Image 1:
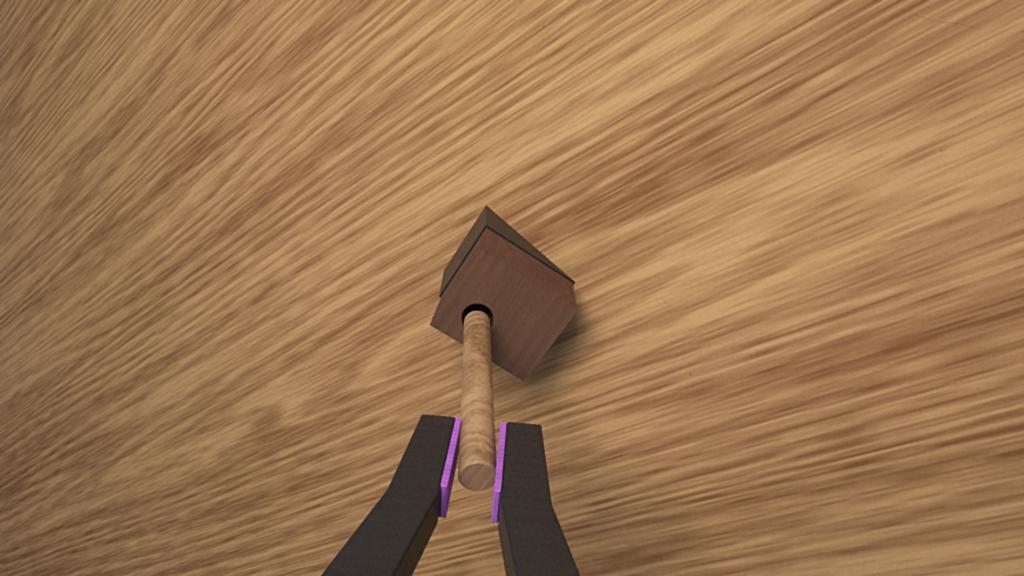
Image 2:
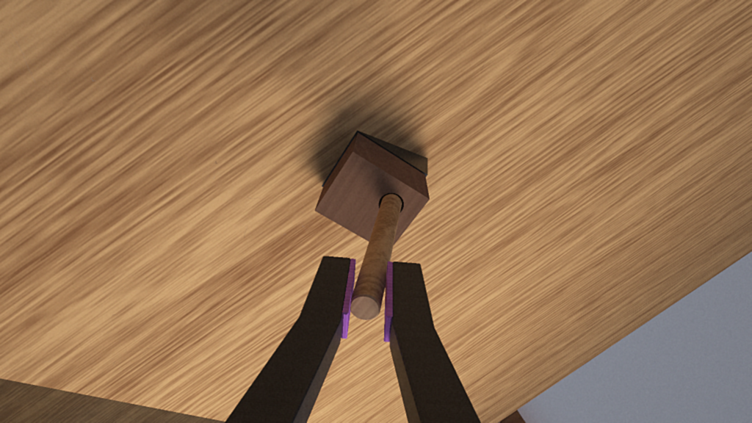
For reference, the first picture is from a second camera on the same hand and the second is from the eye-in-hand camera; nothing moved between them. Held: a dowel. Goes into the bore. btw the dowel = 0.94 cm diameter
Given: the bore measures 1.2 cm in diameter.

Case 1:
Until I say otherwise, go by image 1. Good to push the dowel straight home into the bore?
No. Tilt the dowel's tail end 6 deg left, pivoting on its leading end. Move the dowel 1.1 mm closer to the camera. Then push it straight in.
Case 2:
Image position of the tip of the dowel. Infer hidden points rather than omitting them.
[476, 321]
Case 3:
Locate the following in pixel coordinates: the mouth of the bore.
[477, 318]
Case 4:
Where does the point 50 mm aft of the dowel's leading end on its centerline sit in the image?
[477, 399]
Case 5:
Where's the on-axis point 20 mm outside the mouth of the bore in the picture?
[471, 341]
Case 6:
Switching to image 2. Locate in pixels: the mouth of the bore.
[391, 204]
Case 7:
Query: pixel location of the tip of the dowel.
[391, 203]
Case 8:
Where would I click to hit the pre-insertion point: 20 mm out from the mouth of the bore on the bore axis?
[391, 224]
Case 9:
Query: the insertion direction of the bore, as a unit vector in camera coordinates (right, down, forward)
[0.04, -0.45, 0.89]
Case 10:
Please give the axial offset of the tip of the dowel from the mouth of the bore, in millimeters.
0.6 mm
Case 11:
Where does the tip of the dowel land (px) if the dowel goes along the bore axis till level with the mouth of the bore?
[391, 202]
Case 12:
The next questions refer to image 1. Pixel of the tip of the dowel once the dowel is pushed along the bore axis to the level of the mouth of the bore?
[477, 321]
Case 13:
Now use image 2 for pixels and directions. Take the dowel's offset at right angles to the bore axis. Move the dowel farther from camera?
Yes
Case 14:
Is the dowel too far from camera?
No
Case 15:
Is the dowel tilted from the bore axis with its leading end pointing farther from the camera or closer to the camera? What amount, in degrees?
farther, 3 deg
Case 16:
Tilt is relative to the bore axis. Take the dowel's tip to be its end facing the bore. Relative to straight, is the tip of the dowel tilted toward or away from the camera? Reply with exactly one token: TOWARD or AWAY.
AWAY
